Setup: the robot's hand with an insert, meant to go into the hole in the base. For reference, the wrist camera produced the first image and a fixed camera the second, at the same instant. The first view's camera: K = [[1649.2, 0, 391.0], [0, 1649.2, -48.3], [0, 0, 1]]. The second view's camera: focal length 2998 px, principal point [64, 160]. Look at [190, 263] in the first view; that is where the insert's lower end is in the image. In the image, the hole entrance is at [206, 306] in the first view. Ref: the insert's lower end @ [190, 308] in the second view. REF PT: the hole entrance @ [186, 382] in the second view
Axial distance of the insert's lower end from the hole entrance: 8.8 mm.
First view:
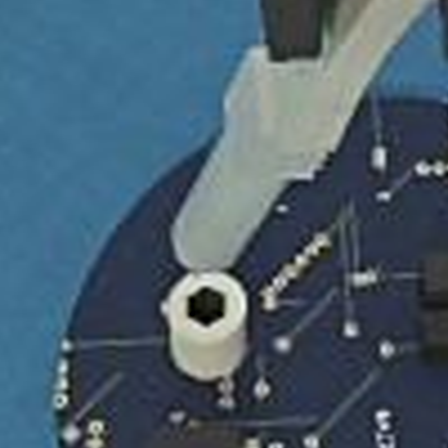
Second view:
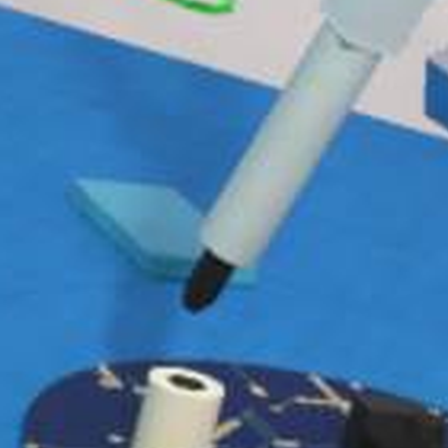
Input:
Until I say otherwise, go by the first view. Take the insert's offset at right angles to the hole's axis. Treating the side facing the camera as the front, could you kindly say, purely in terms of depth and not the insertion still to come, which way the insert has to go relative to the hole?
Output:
Toward the front

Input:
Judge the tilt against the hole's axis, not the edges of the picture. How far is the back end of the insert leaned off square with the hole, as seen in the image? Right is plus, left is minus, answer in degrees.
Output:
12°

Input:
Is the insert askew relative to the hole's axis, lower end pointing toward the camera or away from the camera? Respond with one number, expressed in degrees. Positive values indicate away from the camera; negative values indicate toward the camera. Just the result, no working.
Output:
12

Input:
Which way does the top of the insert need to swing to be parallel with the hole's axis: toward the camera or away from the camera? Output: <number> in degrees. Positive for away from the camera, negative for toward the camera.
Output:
12

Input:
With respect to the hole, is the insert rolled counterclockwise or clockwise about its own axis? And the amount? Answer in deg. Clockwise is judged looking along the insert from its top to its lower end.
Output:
Unclear from this view: probably between 1° clockwise and 31° counterclockwise. I'd look again from closer, or from another side.

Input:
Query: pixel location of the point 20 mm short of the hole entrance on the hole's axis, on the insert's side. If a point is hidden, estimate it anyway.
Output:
[200, 218]

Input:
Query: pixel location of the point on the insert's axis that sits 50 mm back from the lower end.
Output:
[299, 85]

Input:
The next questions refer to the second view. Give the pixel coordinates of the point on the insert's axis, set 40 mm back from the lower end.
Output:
[364, 19]

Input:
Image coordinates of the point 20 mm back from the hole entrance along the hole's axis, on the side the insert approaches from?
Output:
[226, 221]

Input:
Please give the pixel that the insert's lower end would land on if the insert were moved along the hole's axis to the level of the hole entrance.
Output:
[172, 379]

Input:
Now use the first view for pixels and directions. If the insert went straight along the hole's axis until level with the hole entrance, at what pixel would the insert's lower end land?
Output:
[193, 300]

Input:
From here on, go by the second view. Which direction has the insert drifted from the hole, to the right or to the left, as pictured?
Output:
It has drifted to the left.

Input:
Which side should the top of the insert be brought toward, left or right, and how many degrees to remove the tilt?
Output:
Left, 16°

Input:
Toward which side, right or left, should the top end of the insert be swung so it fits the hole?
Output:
left
